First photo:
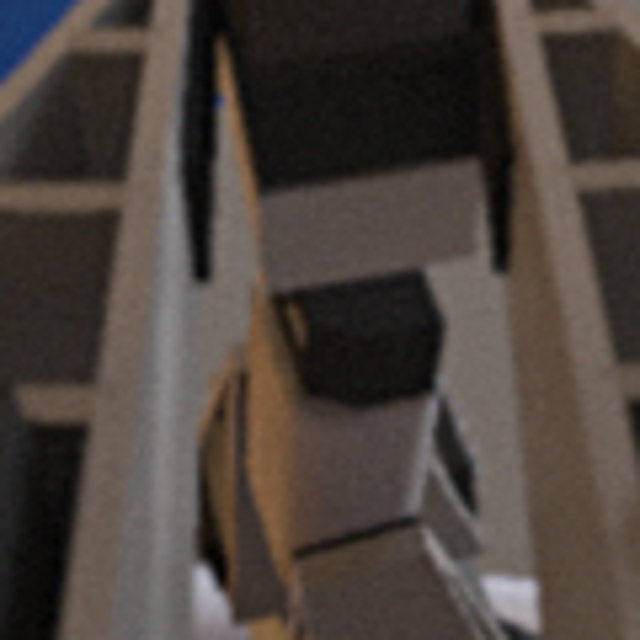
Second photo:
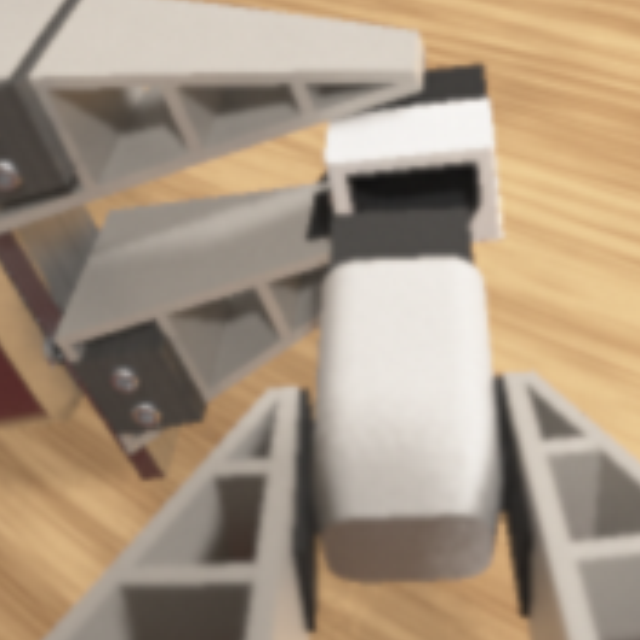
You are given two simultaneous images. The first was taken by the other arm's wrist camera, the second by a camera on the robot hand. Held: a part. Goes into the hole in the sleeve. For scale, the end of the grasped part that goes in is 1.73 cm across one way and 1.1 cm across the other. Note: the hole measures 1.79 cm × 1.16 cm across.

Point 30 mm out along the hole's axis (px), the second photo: (417, 351)
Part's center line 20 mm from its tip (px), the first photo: (339, 387)
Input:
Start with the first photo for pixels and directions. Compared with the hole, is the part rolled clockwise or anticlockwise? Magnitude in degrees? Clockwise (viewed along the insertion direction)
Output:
4.7° clockwise
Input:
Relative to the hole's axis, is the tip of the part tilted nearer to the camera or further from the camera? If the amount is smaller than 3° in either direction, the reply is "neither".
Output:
neither
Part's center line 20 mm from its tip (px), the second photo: (404, 354)
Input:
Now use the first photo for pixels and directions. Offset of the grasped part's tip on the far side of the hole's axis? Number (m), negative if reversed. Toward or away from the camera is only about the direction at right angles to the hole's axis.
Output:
-0.0017
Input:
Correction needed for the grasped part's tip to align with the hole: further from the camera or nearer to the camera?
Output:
Further
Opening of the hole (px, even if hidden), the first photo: (342, 171)
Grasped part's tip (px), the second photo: (402, 242)
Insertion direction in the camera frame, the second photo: [0.00, -0.54, 0.84]
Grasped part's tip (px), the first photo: (351, 256)
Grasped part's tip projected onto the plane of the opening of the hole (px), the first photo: (349, 186)
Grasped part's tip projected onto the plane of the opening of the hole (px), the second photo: (403, 202)
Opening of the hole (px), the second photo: (416, 202)
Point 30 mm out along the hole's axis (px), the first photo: (349, 377)
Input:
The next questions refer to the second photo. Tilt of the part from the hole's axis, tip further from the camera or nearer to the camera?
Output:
Nearer
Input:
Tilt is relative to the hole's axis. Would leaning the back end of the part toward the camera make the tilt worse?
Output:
No
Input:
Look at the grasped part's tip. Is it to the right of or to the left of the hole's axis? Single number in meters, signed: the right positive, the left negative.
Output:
-0.0018
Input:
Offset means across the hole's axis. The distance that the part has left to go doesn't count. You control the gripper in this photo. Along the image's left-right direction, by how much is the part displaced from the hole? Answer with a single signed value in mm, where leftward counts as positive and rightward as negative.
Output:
+1.8 mm
